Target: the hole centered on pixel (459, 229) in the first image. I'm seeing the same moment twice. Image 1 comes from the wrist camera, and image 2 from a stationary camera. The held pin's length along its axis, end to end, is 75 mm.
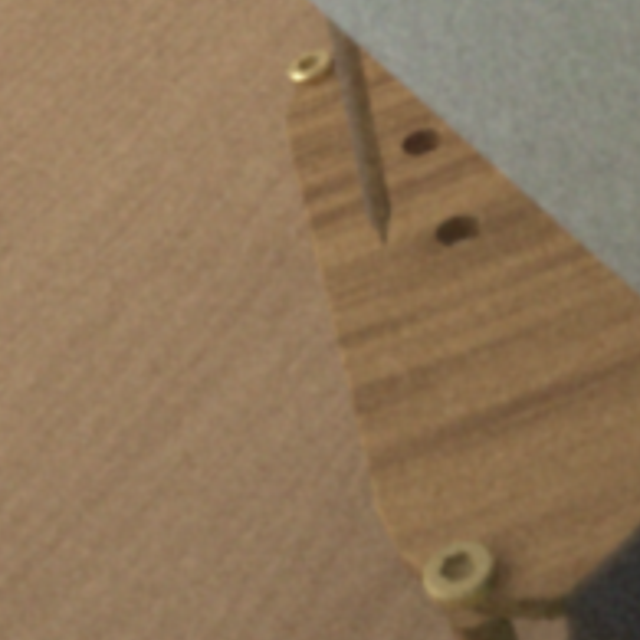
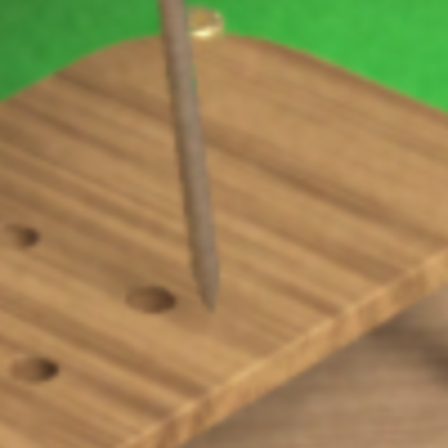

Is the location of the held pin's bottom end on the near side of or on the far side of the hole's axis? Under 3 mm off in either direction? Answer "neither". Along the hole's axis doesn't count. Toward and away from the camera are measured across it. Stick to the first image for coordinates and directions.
neither

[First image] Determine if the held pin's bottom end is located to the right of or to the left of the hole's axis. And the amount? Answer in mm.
8 mm left

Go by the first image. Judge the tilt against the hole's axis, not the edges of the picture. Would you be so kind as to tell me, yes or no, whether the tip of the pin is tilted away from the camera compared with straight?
No

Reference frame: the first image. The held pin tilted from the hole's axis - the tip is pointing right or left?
Left

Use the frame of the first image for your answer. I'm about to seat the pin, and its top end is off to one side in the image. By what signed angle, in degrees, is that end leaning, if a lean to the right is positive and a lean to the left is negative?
7.6°
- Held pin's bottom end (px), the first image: [384, 242]
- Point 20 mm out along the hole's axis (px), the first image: [409, 83]
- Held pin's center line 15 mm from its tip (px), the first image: [361, 124]
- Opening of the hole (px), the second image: [150, 298]
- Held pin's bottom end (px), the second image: [211, 313]
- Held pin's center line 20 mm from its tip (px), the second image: [187, 127]
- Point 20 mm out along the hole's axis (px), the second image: [157, 116]
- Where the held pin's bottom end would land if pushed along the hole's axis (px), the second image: [210, 328]
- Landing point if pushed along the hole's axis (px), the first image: [388, 254]
